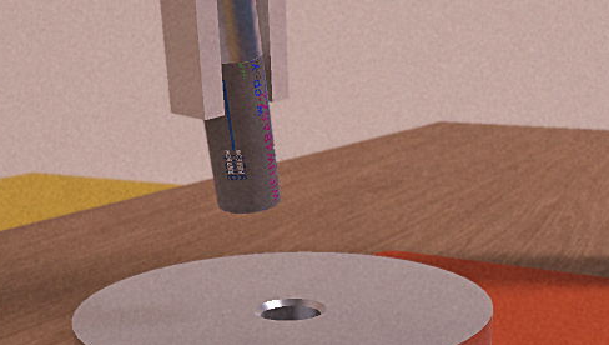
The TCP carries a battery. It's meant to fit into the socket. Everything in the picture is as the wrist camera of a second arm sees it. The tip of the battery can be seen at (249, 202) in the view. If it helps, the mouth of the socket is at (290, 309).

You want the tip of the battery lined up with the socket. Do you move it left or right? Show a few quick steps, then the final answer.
Tip at (249, 202), socket at (290, 309)
Gap along the axis ≈ 34.4 mm
Pushed straight in, it lands at (255, 313)
Its miss has a component of 35.2 px left
Scale that way ≈ 3.3 px/mm
Offset = 35.2 / 3.3 = 10.7 mm
=> right
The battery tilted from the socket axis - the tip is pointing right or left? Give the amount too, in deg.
right, 5 degrees
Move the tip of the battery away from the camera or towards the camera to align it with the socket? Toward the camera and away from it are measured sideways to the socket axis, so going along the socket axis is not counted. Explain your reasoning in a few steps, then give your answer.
Tip at (249, 202), socket at (290, 309)
Gap along the axis ≈ 34.4 mm
Pushed straight in, it lands at (255, 313)
Its miss has a component of 2.7 px towards the camera
Scale that way ≈ 0.99 px/mm
Offset = 2.7 / 0.99 = 2.7 mm
=> away
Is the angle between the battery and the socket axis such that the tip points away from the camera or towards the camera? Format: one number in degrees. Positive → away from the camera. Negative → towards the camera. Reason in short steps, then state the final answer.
If it were straight, the battery would be seen about 80° from end-on
It's seen about 69° from end-on
Its back end leans 80 - 69 = 11° towards the camera, so its tip points away from the camera
=> 11
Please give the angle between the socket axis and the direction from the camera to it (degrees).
72 degrees
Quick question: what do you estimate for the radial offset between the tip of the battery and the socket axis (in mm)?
11.0 mm
